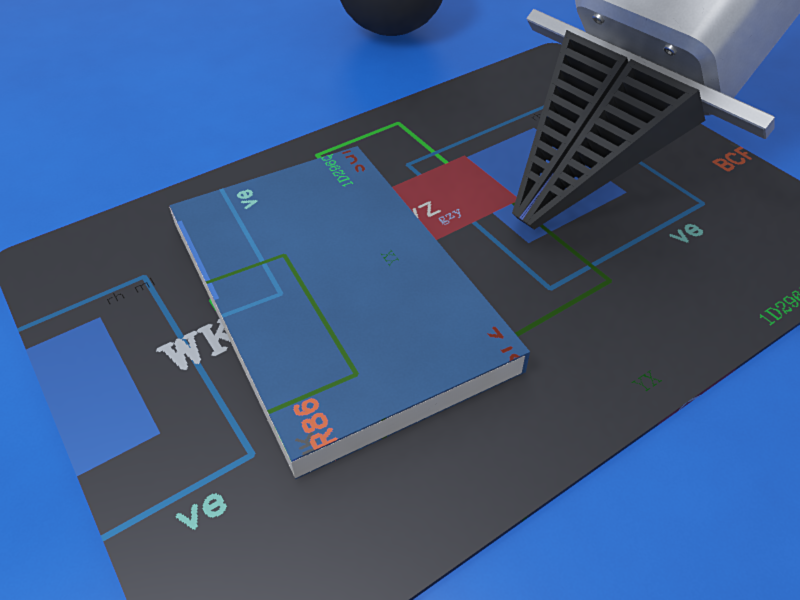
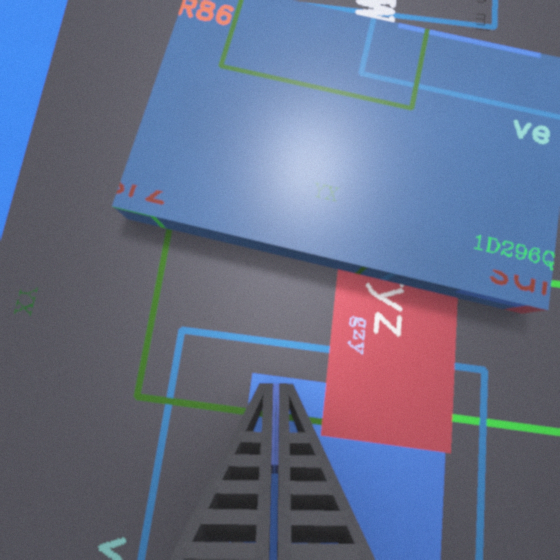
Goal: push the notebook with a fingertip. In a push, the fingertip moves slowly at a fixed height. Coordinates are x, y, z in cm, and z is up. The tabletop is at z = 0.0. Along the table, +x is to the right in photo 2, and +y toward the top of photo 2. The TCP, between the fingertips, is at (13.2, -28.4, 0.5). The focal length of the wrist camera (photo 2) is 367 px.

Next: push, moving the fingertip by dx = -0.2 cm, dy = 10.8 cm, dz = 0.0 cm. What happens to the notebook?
It slides, and turns clockwise by about 35° (seen from above).

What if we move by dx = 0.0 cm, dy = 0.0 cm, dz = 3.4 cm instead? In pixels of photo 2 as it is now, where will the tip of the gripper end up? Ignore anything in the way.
(275, 405)

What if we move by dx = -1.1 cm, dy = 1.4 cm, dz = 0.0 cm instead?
(241, 341)
